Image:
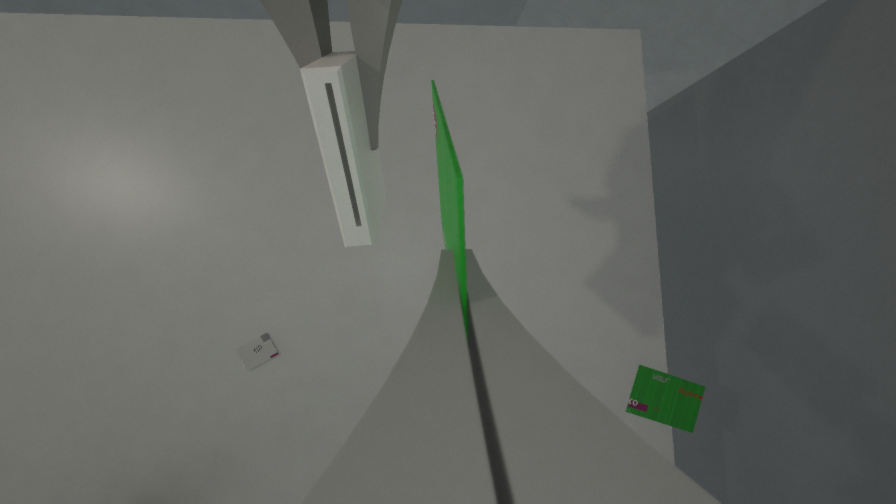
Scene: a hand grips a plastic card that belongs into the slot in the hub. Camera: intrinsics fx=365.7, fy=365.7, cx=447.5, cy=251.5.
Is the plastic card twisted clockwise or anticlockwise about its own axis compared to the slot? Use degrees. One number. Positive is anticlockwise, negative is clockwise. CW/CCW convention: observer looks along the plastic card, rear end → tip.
0
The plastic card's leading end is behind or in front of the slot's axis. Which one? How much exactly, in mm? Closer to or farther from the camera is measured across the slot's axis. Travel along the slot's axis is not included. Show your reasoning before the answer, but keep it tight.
Tip at (438, 158), slot at (345, 162)
Gap along the axis ≈ 2.0 mm
Pushed straight in, it lands at (437, 157)
Its miss has a component of 28.6 px toward the viewer
Scale that way ≈ 2.54 px/mm
Offset = 28.6 / 2.54 = 11.3 mm
So: 11.3 mm in front
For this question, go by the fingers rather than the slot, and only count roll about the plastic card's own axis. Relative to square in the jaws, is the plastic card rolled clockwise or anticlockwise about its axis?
anticlockwise
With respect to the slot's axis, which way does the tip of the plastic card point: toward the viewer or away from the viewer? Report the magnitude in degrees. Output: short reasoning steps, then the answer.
Tip at (438, 158)
50 mm back along its center line: (448, 223)
If it were straight, that would be at (444, 225)
The difference has a component of 2.9 px toward the viewer
At about 3.41 px/mm, that's 2.9 / 3.41 = 0.9 mm
Its rear end leans asin(0.9 / 50) = 1° that way, so its tip points away from the viewer
So: 1° away
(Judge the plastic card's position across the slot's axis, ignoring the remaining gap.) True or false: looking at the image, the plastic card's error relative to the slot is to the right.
True
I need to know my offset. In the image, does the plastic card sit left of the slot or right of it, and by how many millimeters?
Right of it, 33.1 mm
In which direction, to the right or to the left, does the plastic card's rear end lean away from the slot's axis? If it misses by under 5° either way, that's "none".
none
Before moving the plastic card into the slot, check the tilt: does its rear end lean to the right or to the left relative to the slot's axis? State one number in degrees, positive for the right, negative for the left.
1
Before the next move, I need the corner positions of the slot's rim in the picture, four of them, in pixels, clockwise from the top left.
(324, 83), (331, 83), (361, 226), (356, 226)
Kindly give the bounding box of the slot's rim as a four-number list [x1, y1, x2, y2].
[324, 83, 361, 226]
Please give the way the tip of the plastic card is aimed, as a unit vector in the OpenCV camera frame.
[-0.08, -0.55, 0.83]
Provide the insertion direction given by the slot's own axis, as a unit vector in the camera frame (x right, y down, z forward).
[-0.05, -0.56, 0.83]
